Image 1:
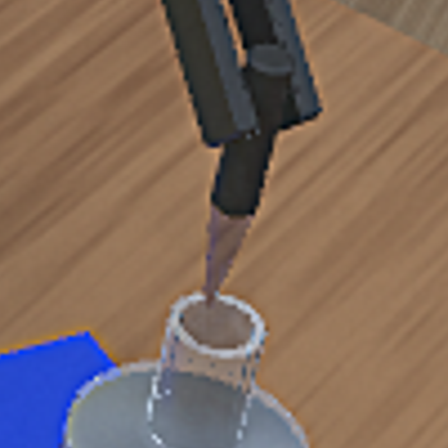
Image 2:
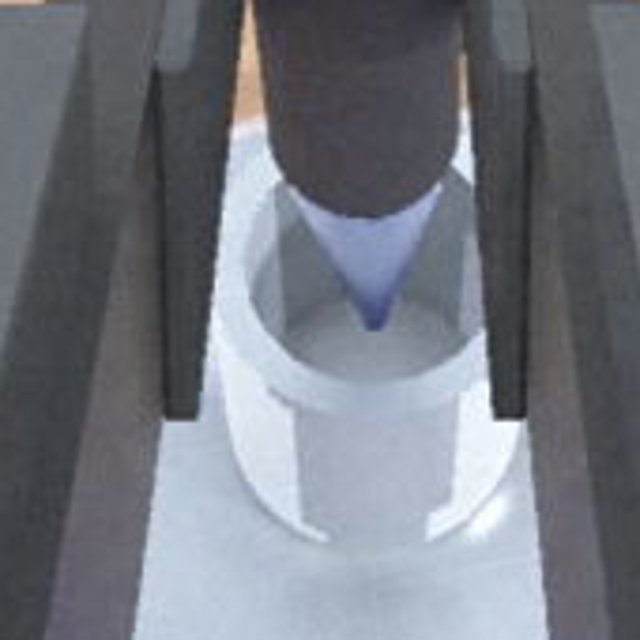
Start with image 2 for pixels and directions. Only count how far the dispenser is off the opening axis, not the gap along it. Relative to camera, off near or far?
Near
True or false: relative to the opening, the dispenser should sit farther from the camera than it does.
True
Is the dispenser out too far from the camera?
No
